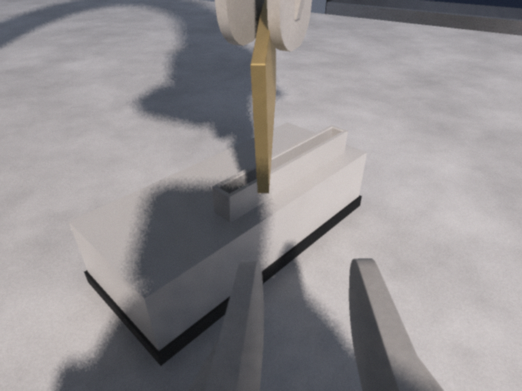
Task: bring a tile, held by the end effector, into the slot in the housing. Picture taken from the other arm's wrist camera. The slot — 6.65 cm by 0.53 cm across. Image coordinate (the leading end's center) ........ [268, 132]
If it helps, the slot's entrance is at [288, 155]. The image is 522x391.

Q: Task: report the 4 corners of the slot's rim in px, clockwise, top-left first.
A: [218, 186], [332, 127], [342, 130], [229, 192]
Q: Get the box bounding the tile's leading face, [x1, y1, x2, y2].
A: [257, 89, 276, 193]
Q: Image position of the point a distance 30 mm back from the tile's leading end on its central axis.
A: [266, 46]
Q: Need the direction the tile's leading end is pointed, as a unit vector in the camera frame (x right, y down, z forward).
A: [0.03, 0.73, 0.68]
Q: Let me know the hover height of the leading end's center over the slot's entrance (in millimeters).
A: 12.7 mm
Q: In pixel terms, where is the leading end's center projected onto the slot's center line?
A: [290, 124]
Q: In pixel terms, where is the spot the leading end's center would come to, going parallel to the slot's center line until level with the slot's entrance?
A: [268, 163]
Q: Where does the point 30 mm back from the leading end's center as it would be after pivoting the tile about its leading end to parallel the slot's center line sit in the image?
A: [269, 42]
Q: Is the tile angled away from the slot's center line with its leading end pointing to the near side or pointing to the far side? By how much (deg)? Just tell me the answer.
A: far side, 8°
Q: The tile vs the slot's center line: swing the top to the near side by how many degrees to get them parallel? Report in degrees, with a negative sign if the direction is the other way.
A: -8
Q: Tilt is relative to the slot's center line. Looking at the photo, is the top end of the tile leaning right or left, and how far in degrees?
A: Left, 2°
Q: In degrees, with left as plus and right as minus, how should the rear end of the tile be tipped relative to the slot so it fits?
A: -2°
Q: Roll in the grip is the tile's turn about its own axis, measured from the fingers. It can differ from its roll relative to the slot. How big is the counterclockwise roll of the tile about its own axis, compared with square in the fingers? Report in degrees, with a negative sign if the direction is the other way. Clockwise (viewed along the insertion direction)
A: 24
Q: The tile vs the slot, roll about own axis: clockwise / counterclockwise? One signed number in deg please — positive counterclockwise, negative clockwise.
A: 40
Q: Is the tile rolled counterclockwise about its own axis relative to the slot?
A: yes
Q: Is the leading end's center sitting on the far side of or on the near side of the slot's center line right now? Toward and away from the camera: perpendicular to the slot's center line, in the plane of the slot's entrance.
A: near side
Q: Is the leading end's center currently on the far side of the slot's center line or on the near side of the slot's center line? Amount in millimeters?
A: near side, 6.9 mm
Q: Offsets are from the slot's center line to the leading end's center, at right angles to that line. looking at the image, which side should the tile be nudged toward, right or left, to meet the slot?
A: right
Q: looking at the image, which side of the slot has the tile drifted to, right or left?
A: left
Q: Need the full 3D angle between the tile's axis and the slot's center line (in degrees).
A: 8°
